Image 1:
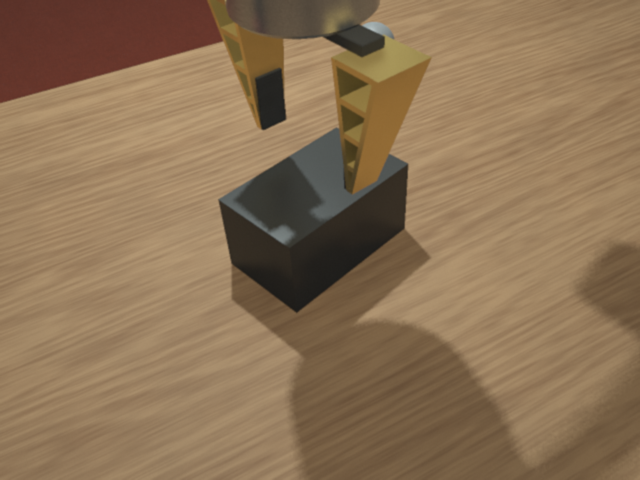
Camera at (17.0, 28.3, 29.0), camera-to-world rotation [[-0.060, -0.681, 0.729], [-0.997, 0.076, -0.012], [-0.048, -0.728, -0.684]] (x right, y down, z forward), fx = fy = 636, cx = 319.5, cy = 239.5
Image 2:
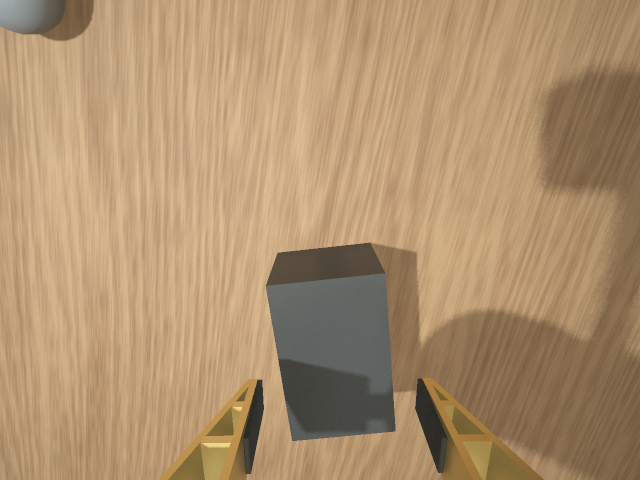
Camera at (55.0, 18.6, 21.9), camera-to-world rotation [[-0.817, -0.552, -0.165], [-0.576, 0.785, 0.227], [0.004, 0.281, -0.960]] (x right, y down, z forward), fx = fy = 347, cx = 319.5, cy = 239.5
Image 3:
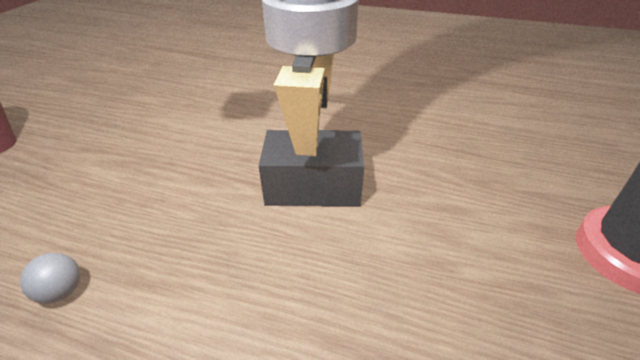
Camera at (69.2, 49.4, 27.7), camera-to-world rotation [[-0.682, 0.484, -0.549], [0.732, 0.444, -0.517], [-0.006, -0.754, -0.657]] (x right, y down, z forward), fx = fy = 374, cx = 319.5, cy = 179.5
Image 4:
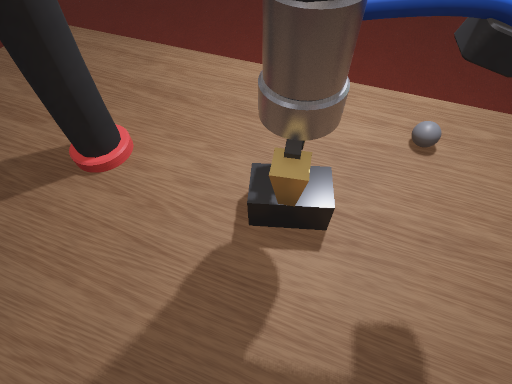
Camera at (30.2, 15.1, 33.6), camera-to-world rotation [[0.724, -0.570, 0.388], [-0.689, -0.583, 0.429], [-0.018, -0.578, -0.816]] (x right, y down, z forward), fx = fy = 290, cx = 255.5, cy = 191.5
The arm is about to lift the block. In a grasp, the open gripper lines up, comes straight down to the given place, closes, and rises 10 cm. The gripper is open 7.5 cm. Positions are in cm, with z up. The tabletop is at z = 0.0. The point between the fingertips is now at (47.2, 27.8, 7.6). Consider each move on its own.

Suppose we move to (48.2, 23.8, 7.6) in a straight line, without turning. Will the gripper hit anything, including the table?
No

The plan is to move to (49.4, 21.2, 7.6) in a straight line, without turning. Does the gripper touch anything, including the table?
No

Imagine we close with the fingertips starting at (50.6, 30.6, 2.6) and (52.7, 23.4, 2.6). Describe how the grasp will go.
It slips out as the fingers close.

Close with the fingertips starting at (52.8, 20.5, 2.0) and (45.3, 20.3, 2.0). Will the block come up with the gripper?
No

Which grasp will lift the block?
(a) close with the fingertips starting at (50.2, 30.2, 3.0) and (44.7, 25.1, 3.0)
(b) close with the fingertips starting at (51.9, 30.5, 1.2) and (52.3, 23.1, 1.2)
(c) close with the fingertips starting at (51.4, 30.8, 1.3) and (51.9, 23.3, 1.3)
(a)

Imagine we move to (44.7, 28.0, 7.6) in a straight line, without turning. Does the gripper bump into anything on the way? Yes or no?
No
